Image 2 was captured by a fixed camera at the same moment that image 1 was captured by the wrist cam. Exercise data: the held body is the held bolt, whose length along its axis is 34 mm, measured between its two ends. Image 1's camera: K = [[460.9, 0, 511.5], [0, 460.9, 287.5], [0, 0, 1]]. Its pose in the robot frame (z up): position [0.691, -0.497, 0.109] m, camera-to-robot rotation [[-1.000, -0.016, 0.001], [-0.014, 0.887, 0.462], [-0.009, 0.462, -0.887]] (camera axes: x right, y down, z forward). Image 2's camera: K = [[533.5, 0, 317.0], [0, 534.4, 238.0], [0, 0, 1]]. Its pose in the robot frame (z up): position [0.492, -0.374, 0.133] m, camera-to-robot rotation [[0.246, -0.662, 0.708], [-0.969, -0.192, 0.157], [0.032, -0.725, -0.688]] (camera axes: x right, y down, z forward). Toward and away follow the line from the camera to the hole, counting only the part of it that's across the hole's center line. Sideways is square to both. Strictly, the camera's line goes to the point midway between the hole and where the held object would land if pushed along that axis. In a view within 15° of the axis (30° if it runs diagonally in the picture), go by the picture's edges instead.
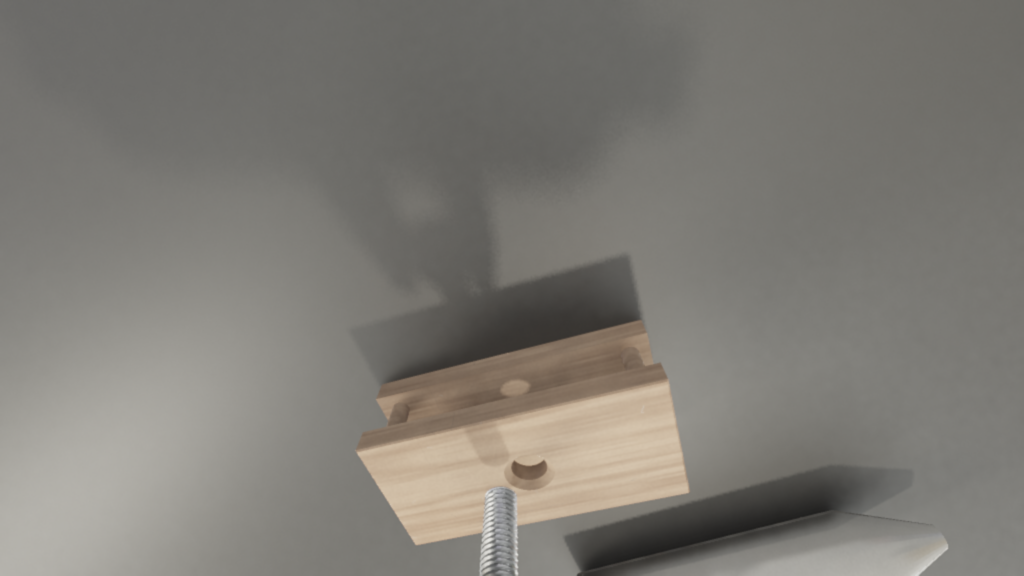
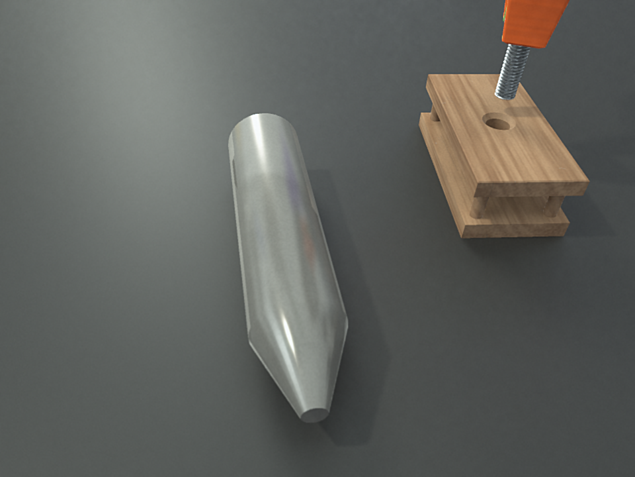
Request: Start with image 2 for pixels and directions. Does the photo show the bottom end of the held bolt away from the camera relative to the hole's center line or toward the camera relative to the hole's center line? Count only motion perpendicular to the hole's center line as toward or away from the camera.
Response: Away
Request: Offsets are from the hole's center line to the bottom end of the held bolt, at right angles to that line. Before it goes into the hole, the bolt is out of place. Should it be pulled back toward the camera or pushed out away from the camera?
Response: Pulled back
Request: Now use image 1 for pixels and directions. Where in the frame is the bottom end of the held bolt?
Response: (501, 496)
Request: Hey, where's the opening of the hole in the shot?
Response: (529, 472)
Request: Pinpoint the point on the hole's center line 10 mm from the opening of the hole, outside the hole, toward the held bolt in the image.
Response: (530, 507)
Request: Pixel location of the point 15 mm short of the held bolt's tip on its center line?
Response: (499, 557)
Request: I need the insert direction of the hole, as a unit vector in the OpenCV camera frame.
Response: [0.01, -0.46, 0.89]
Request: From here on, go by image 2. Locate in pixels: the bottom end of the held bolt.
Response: (504, 95)
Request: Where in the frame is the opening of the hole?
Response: (499, 121)
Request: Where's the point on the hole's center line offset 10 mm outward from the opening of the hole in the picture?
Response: (506, 97)
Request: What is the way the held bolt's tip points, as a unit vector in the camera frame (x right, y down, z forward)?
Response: [-0.03, 0.72, 0.69]
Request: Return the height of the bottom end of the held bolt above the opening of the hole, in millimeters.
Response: 7 mm
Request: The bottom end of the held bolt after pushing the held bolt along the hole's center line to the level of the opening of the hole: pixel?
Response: (499, 112)
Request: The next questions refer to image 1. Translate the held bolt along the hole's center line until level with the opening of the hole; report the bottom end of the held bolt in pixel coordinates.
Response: (501, 471)
